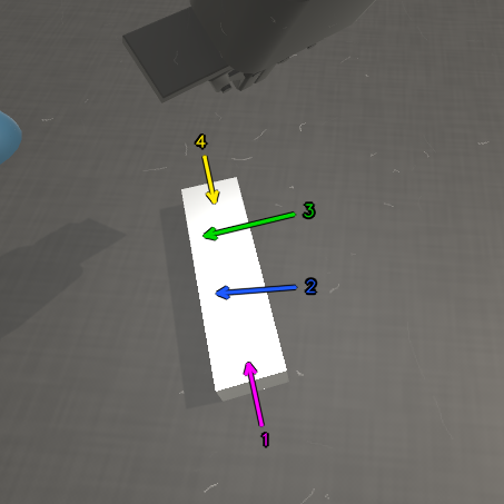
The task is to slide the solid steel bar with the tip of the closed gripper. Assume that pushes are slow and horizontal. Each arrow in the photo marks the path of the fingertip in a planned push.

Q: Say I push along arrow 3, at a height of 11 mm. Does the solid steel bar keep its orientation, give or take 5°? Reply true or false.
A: false
